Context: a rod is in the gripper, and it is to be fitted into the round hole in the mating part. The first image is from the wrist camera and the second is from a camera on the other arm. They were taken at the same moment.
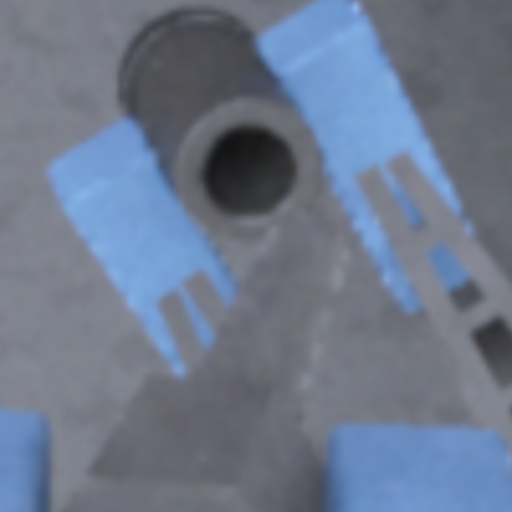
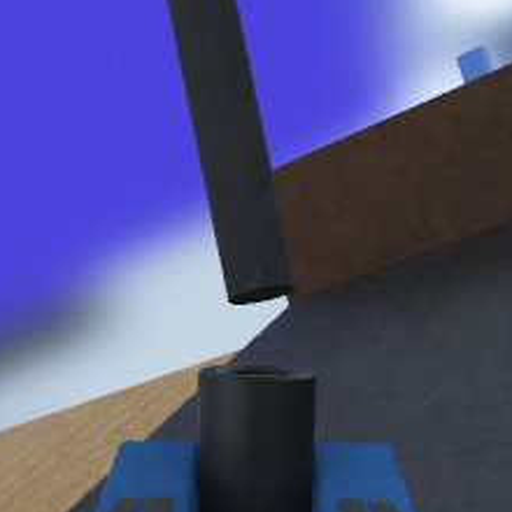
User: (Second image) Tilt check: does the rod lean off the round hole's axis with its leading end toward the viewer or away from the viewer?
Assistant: Toward
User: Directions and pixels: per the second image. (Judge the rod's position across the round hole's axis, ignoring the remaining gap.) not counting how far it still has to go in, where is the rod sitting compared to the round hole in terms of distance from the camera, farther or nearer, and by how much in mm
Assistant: nearer, 5.9 mm
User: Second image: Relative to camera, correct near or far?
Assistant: Far
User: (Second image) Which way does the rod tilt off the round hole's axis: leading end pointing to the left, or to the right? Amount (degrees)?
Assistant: 12° right
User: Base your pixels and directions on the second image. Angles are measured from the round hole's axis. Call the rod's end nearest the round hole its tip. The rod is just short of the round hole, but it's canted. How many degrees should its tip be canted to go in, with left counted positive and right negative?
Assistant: +12°
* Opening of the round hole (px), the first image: [251, 174]
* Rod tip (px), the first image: [305, 253]
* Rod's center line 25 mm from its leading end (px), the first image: [273, 329]
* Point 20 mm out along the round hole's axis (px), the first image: [294, 242]
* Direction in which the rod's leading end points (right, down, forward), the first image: [0.15, -0.31, 0.94]
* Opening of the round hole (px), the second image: [257, 369]
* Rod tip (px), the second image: [262, 295]
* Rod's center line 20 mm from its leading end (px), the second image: [225, 117]
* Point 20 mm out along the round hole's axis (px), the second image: [259, 193]
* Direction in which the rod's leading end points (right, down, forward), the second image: [0.20, 0.98, -0.03]
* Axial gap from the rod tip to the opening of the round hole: 8.9 mm
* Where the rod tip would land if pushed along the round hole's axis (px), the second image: [261, 376]
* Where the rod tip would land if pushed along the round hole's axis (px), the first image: [285, 223]
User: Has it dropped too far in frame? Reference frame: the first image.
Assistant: Yes
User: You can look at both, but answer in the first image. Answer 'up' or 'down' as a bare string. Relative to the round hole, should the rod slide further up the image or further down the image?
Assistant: up
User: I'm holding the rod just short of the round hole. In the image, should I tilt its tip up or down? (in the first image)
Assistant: Up
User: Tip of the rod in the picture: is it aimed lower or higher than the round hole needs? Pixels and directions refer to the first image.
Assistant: lower
